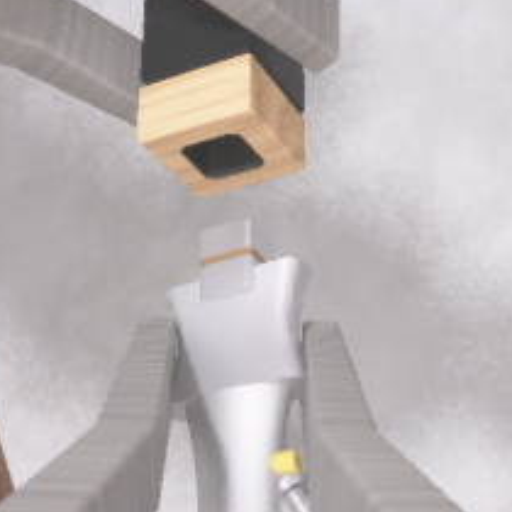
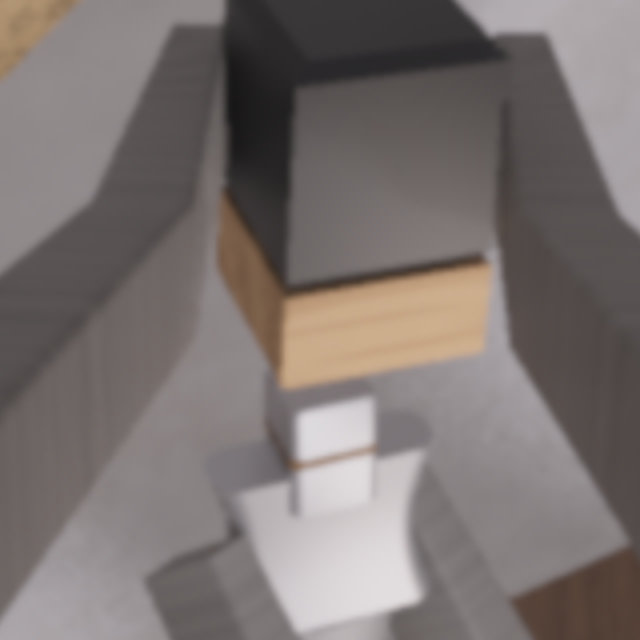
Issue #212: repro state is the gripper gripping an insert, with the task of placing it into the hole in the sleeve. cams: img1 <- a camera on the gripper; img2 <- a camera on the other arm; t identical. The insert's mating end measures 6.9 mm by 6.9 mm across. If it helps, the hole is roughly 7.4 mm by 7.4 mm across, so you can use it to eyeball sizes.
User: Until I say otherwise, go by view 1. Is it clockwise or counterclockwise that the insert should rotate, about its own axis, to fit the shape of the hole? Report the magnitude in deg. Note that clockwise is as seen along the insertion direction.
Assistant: Counterclockwise, 0.2°

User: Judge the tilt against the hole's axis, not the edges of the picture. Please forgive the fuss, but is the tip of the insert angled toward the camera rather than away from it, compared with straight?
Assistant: No

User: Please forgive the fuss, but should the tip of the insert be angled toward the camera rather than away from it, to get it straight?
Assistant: Yes

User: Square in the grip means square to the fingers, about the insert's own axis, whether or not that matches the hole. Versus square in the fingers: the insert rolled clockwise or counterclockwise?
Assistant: Counterclockwise

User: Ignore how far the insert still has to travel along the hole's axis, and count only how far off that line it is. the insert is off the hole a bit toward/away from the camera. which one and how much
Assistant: away, 3.5 mm

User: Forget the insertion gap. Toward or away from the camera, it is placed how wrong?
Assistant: Too far away from the camera

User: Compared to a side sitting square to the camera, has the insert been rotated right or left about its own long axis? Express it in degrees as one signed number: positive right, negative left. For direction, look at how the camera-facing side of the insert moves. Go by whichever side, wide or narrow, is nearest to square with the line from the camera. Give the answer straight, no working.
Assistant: -27.5

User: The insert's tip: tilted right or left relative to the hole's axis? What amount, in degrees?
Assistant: Left, 0.7°
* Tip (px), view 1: (237, 236)
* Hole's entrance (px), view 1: (222, 157)
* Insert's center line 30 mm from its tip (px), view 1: (238, 479)
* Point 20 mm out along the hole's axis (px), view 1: (220, 312)
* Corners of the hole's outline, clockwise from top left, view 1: (179, 149), (236, 133), (265, 164), (210, 180)
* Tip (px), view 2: (320, 379)
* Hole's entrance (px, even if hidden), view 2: (345, 313)
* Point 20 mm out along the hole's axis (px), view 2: (331, 534)
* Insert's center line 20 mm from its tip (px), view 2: (320, 591)
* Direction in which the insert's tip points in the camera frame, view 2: [0.01, -0.90, -0.43]
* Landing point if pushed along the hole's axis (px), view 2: (325, 282)
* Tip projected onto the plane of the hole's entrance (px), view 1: (238, 173)

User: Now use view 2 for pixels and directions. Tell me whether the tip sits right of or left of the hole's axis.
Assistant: Left

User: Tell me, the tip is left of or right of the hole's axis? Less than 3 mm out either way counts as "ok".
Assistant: ok

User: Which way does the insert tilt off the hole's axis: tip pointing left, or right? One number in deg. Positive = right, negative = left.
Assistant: -3.0

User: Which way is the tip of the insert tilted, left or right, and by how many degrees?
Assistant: Left, 3.0 degrees
